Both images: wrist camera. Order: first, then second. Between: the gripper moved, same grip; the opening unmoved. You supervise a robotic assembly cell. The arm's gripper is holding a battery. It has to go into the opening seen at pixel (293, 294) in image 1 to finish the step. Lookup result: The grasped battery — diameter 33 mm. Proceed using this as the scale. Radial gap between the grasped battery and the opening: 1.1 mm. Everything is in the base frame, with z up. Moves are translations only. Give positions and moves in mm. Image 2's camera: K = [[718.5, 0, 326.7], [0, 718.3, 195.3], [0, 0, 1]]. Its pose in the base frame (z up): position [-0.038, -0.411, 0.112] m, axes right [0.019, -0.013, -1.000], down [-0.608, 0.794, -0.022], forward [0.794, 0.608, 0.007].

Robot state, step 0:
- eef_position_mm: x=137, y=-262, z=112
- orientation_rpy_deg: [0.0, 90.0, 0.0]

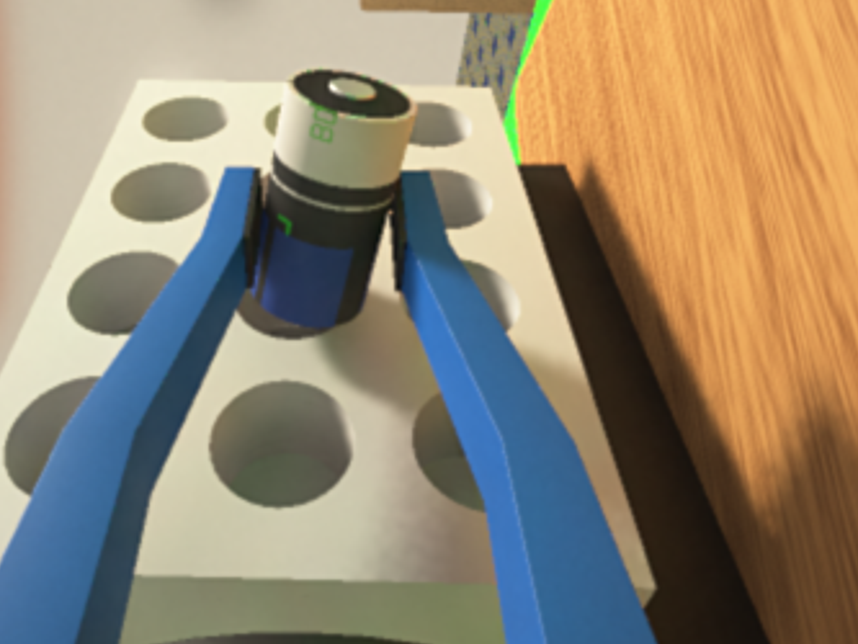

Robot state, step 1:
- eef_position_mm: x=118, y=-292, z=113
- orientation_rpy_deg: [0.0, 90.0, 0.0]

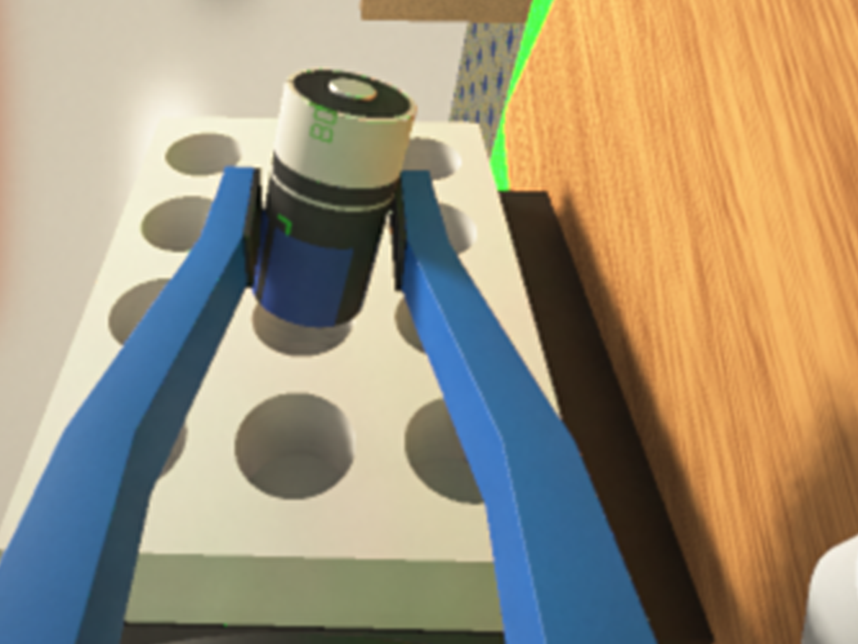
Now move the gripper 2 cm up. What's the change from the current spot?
x=0, y=0, z=20
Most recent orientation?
[0.0, 90.0, 0.0]
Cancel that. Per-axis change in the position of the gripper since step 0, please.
x=-19, y=-30, z=1
